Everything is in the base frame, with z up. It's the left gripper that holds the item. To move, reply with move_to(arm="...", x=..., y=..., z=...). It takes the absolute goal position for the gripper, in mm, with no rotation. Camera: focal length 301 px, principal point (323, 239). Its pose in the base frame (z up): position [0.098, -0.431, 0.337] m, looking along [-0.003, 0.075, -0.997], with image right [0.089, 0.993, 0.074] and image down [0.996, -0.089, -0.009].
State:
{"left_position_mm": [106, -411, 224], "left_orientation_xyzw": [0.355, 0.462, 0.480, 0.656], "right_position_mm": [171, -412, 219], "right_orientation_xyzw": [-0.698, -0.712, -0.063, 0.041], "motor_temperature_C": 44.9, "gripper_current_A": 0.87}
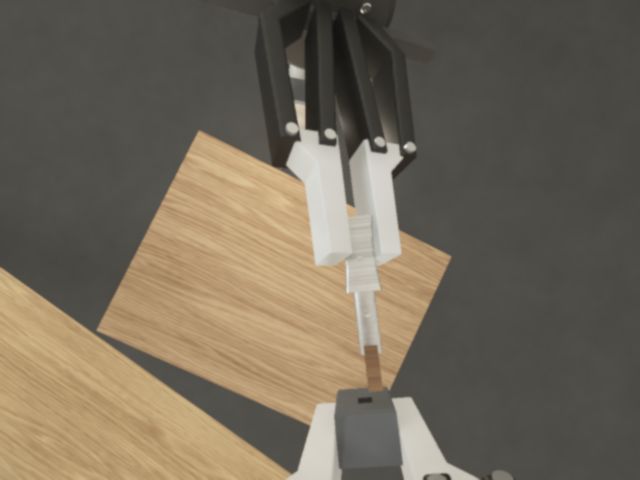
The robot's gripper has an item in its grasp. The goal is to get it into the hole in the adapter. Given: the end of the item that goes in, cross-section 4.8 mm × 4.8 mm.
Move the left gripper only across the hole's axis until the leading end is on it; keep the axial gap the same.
move_to(arm="left", x=107, y=-414, z=218)

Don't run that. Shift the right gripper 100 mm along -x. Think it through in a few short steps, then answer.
Now at [171, -412, 219]
Move by [-100, 0, 0]
x: 171 - 100 = 71
y: -412 + 0 = -412
z: 219 + 0 = 219
Answer: move_to(arm="right", x=71, y=-412, z=219)
